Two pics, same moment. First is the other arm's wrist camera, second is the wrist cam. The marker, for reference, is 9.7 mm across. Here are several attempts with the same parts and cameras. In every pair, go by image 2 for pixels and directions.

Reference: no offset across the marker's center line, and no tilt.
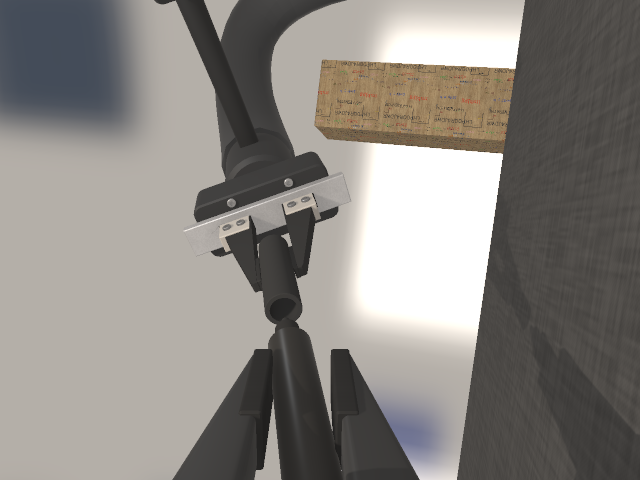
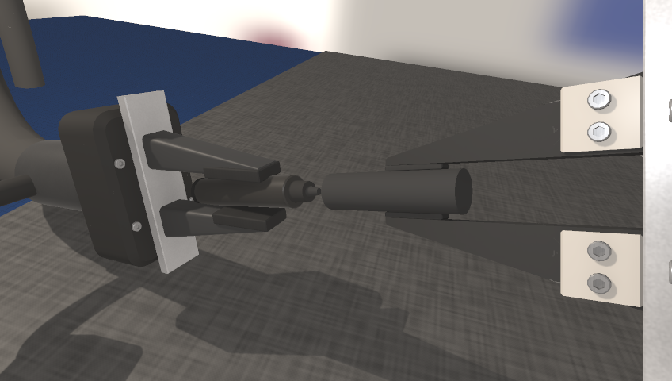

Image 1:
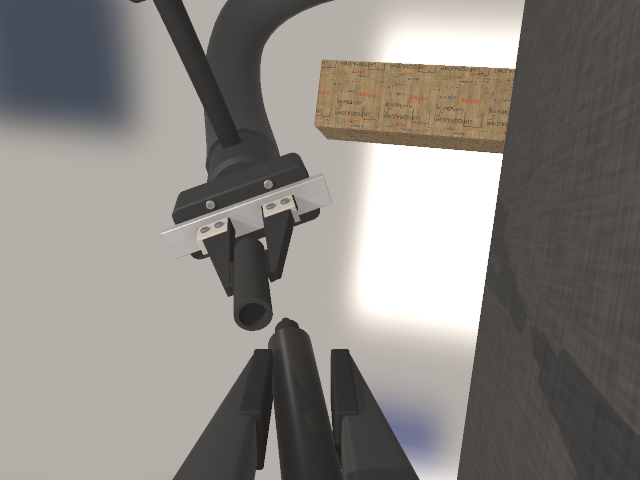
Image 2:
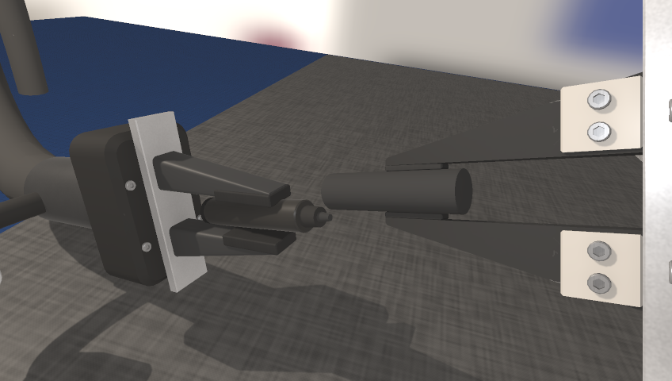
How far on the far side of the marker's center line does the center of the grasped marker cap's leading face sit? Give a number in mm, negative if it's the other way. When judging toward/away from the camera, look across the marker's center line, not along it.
-4
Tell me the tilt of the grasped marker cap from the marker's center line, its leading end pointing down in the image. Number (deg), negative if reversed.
0.0
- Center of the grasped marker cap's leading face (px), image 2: (332, 191)
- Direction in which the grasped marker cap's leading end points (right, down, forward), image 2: [-0.77, 0.00, 0.64]

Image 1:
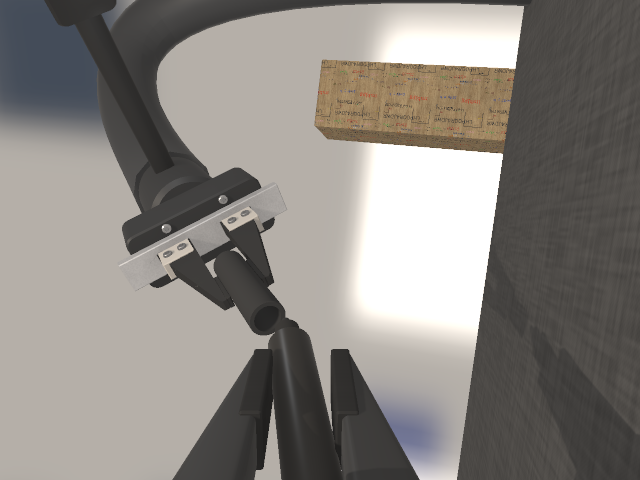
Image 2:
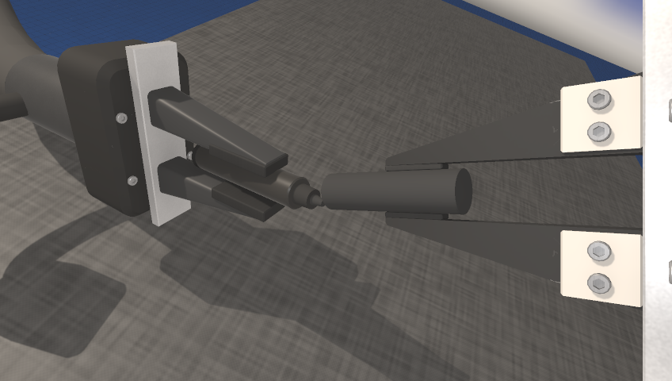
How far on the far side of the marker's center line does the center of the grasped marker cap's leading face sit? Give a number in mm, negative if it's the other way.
-3
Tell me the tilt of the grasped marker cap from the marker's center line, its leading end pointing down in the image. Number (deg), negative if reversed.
15.5
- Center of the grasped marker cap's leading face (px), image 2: (332, 191)
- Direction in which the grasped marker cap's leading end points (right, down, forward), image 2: [-0.77, 0.00, 0.64]

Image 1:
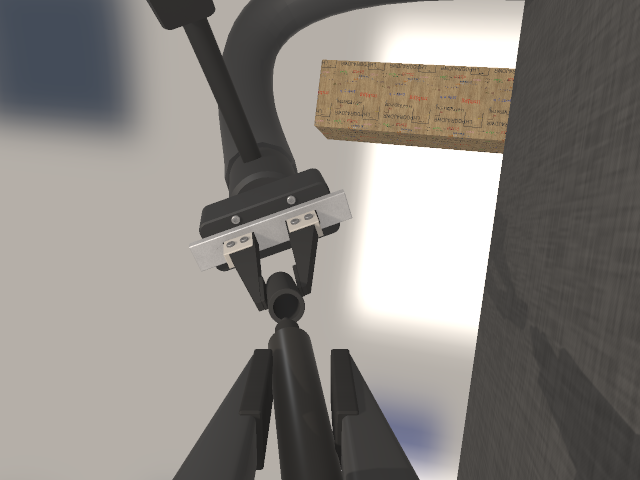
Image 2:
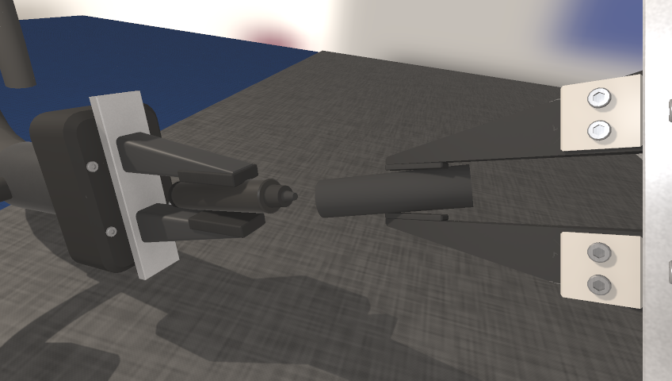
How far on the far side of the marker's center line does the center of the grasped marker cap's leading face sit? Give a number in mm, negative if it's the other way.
2
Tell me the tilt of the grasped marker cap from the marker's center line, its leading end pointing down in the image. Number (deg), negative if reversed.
5.6
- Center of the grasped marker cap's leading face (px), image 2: (321, 198)
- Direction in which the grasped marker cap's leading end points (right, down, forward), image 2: [-0.94, 0.09, 0.32]

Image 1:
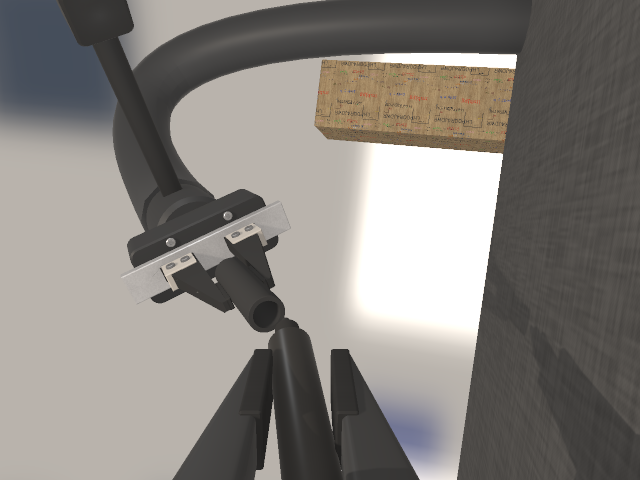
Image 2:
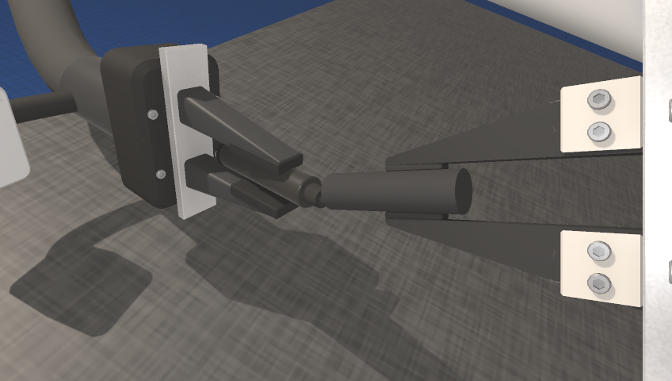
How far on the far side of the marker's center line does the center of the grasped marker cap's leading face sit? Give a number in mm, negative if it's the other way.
-5
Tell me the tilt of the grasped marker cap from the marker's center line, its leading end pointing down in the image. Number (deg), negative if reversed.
18.4
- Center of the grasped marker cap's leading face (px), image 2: (332, 191)
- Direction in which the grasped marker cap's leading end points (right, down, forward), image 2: [-0.77, 0.00, 0.64]

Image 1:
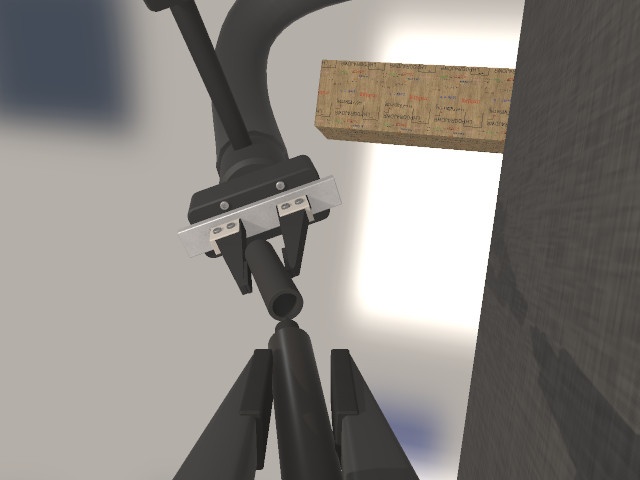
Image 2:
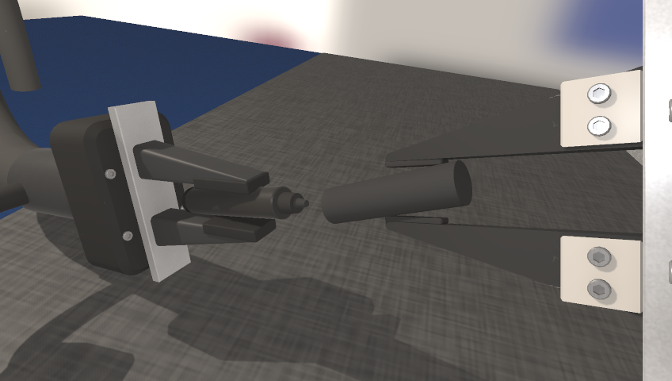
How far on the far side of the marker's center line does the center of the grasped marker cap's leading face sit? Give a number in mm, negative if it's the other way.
2
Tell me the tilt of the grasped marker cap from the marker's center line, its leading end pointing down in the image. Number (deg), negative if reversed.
9.1
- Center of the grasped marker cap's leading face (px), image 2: (332, 205)
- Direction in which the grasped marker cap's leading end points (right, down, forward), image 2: [-0.76, 0.16, 0.63]
